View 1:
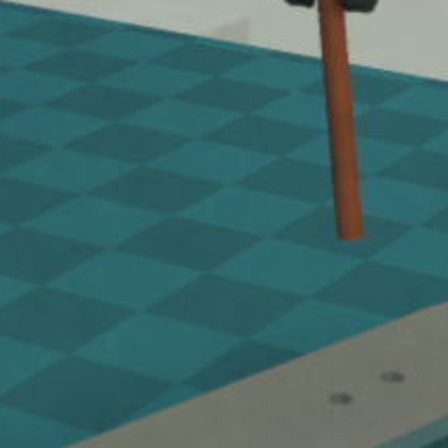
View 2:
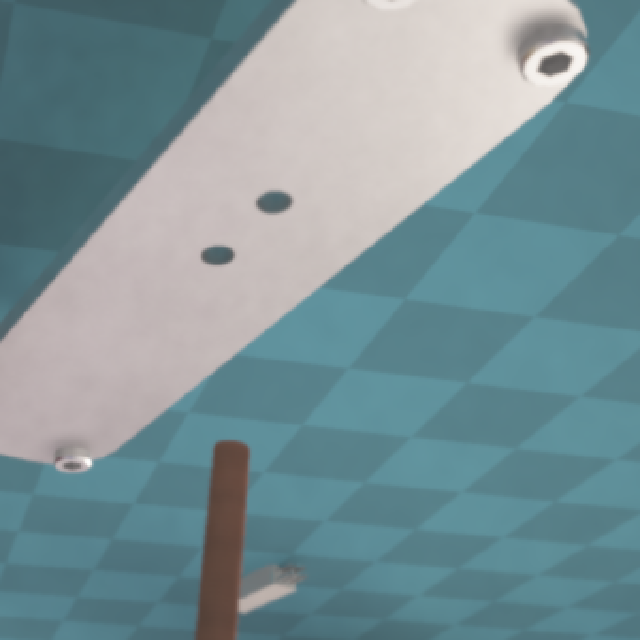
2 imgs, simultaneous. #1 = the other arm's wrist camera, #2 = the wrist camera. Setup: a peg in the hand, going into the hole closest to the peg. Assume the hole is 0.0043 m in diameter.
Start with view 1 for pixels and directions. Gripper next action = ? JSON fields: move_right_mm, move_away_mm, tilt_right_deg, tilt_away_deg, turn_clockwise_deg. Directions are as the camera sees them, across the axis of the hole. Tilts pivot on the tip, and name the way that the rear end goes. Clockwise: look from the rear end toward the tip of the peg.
{"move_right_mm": -0.6, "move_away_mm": -1.3, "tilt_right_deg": 7, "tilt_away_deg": -4, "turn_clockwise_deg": 0}
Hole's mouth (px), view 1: x=340, y=398
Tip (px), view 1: x=349, y=237
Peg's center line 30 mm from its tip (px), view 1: x=334, y=49
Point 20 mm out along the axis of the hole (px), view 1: x=344, y=282
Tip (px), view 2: x=231, y=449
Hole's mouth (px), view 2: x=217, y=255
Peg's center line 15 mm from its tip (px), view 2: x=220, y=580
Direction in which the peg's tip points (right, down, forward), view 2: [0.13, -0.80, 0.59]
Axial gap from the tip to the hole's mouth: 27 mm
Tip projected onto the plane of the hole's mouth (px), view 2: x=220, y=248
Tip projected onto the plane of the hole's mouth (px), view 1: x=344, y=395

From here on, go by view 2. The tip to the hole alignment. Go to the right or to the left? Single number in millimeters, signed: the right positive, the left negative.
0
